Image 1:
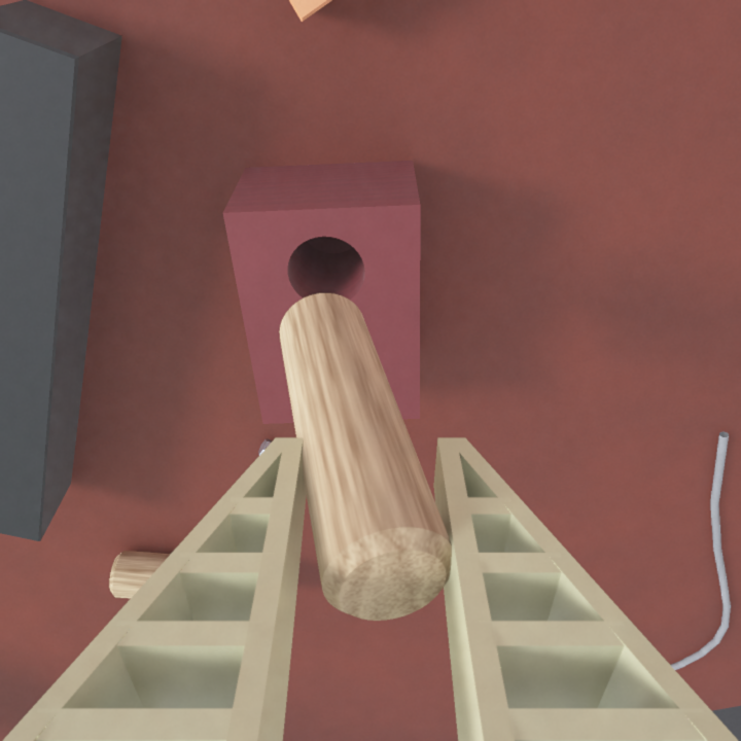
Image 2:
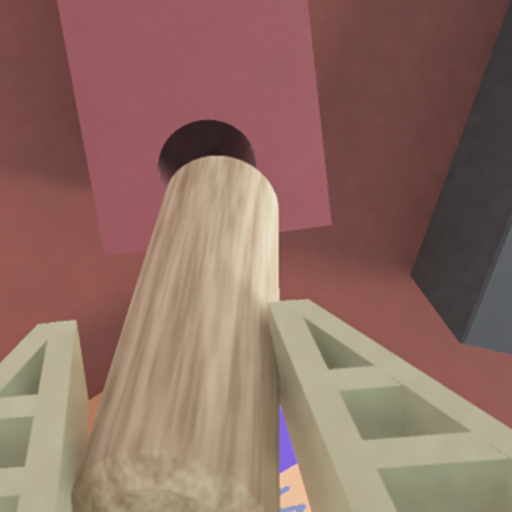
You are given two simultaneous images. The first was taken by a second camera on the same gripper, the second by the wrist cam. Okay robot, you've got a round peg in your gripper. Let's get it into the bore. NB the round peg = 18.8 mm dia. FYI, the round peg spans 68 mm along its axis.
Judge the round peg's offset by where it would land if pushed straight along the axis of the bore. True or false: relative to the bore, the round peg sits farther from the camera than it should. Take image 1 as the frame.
True

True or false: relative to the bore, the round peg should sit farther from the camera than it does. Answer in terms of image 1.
False

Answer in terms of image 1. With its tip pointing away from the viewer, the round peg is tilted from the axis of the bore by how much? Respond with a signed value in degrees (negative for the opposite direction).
2

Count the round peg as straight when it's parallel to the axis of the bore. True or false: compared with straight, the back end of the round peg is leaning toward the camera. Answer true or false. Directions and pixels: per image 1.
true

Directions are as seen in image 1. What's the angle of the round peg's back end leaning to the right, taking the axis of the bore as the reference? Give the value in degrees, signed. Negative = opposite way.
12

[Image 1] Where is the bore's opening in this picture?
(326, 272)

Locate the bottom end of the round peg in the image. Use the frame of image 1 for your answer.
(321, 326)

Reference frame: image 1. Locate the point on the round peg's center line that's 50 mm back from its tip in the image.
(366, 488)

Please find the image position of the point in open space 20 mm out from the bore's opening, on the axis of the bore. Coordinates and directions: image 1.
(321, 314)

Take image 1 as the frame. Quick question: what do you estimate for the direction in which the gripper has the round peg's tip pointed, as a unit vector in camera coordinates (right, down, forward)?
[-0.20, -0.57, 0.80]

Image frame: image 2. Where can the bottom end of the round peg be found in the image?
(220, 202)

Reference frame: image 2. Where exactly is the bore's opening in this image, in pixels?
(206, 165)

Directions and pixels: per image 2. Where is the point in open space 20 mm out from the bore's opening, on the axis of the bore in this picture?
(220, 209)

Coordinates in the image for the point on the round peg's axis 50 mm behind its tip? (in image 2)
(189, 409)

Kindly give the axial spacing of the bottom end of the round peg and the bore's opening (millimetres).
21.9 mm

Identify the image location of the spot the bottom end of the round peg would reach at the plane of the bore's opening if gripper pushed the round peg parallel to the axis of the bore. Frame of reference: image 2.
(205, 155)

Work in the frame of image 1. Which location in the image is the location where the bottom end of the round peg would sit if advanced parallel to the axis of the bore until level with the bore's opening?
(327, 280)
